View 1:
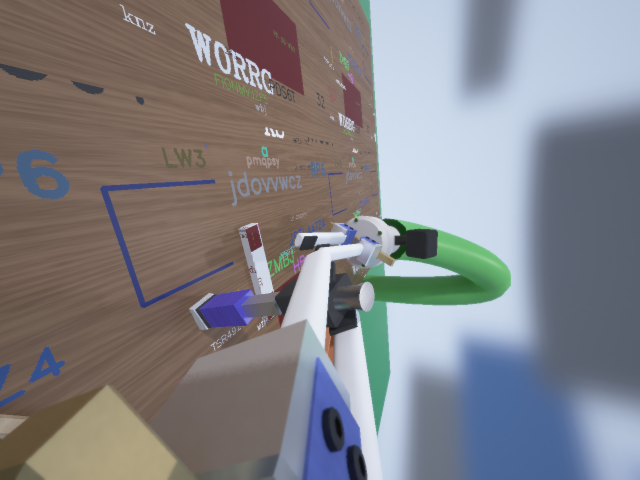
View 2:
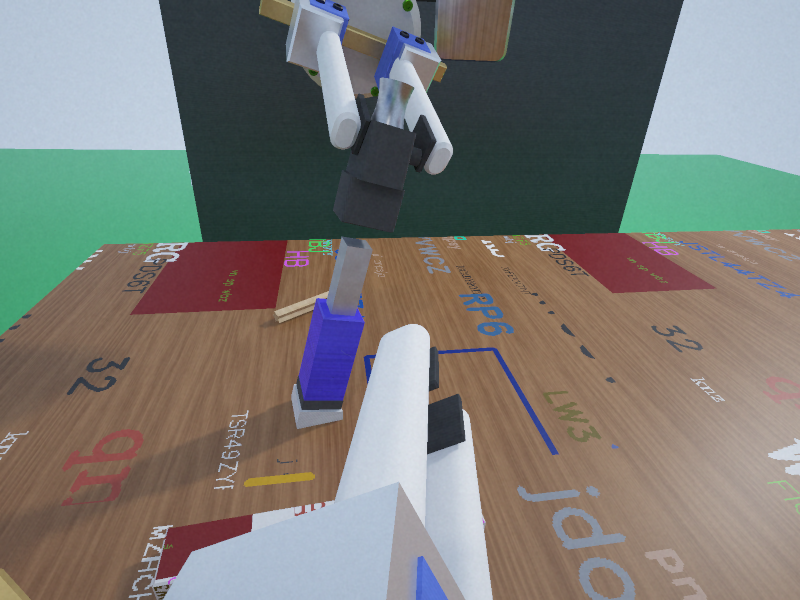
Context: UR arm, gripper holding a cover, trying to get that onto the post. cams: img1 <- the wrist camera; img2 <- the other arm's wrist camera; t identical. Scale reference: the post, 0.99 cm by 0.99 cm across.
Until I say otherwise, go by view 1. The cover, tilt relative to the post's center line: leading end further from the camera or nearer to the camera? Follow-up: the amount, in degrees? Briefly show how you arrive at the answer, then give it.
If it were straight, the cover would be seen about 49° from end-on
It's seen about 44° from end-on
Its tail end leans 49 - 44 = 5° nearer to the camera, so its leading end points further from the camera
=> 5° further
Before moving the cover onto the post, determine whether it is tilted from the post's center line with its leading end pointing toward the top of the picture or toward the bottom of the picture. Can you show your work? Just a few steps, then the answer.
Leading end at [292, 301]
30 mm back along its center line: [333, 298]
If it were straight, that would be at [336, 296]
The difference has a component of 1.6 px toward the bottom of the picture
At about 2.03 px/mm, that's 1.6 / 2.03 = 0.8 mm
Its tail end leans asin(0.8 / 30) = 2° that way, so its leading end points toward the top of the picture
=> Up
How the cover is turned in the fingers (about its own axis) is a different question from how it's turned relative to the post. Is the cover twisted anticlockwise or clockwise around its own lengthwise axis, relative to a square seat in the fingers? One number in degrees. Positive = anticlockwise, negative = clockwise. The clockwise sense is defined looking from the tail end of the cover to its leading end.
-3
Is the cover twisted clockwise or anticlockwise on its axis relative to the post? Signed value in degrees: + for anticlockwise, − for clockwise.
-4
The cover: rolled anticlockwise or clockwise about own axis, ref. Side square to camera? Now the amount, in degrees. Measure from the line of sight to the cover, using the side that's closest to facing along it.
33° anticlockwise
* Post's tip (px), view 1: [281, 302]
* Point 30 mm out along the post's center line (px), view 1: [322, 298]
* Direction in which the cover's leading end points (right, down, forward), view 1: [-0.77, 0.21, 0.60]
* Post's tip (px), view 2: [357, 243]
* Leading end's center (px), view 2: [362, 221]
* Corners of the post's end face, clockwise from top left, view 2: [341, 236], [365, 240], [372, 249], [347, 246]
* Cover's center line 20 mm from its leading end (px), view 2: [375, 168]
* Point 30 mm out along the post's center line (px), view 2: [376, 164]
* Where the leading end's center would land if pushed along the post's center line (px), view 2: [356, 243]
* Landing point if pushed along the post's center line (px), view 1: [281, 303]
